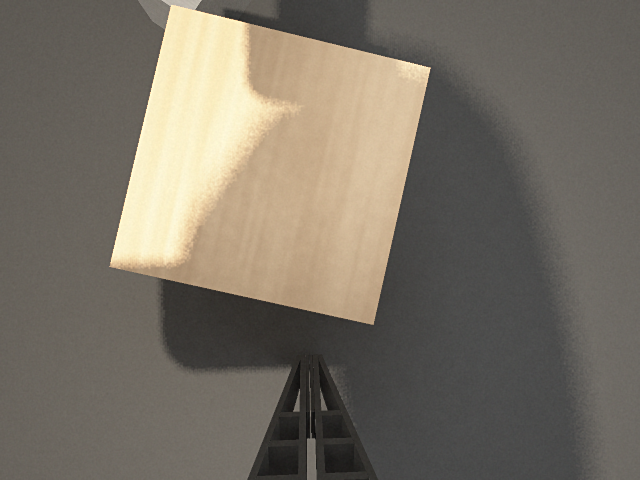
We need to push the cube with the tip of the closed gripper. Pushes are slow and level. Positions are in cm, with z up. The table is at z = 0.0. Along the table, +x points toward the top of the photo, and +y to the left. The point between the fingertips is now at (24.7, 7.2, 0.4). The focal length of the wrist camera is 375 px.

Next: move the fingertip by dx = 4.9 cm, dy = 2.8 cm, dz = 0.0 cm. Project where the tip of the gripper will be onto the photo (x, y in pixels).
(230, 230)

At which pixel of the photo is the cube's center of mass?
(281, 186)

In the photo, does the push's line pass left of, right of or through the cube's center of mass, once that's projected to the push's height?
Left of it

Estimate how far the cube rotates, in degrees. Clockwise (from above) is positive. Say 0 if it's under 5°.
25
